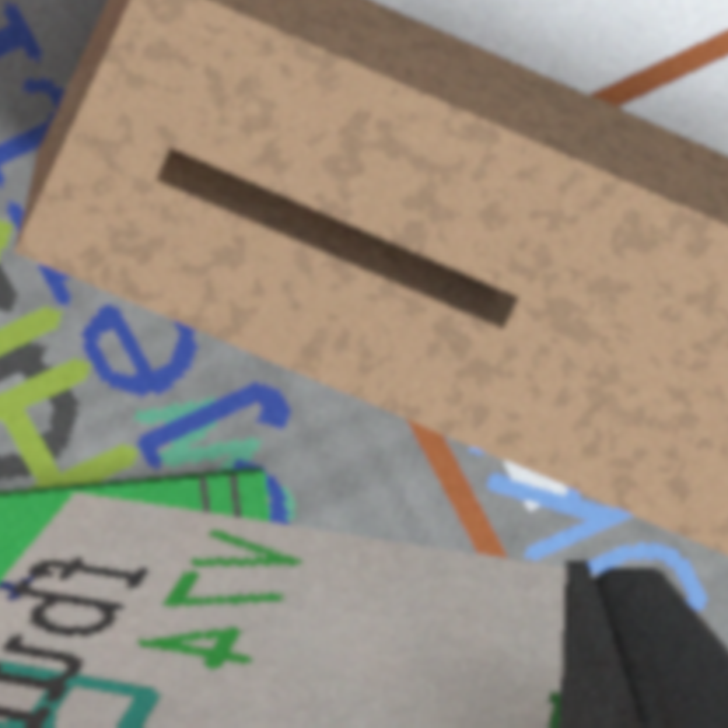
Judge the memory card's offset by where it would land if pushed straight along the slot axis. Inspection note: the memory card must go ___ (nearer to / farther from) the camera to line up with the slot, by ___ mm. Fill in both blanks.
Farther from, 3.1 mm
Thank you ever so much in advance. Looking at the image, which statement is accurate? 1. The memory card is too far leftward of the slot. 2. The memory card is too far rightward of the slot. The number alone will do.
1
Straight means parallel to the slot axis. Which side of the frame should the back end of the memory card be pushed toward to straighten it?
Right
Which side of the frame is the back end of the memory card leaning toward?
Left
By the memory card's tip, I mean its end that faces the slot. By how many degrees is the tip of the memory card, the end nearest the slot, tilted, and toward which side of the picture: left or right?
15° to the right
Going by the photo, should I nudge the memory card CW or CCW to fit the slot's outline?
Nudge it 24° CW.
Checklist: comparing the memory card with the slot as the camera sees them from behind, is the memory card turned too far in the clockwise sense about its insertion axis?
No
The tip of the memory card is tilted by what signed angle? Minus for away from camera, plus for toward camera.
-9°
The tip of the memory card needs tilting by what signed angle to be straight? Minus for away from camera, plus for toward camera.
+9°
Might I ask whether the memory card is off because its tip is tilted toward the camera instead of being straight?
No
